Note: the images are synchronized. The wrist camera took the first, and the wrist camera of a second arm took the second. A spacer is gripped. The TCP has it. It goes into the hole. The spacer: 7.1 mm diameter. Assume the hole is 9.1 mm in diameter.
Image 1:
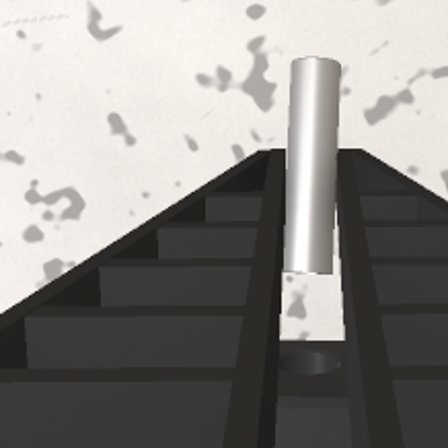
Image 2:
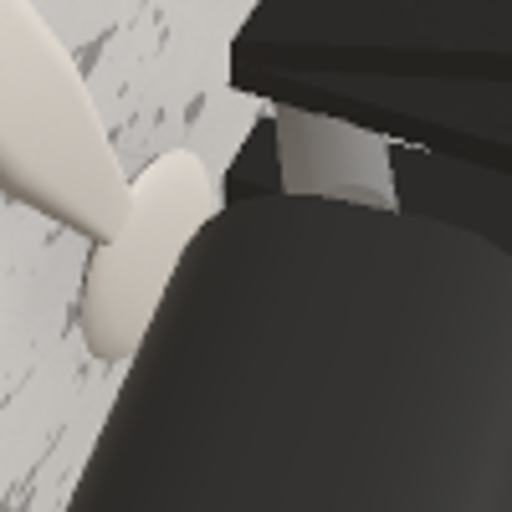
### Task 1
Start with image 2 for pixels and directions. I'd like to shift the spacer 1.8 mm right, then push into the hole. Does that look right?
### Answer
Not yet. Tilt the spacer's back end 17.2° right and 5.4° to the near side, pivoting on its leading end. Then make that move, and slide it straight in.
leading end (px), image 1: [306, 272]
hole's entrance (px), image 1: [306, 361]
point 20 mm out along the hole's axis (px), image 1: [308, 219]
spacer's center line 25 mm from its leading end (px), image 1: [314, 94]
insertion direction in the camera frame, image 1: [-0.01, 0.99, 0.15]
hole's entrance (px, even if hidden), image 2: [330, 358]
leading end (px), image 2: [345, 230]
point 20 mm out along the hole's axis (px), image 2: [397, 164]
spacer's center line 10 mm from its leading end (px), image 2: [330, 140]
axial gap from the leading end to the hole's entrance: 12.1 mm
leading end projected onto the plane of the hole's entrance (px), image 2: [301, 351]
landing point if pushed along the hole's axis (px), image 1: [305, 356]
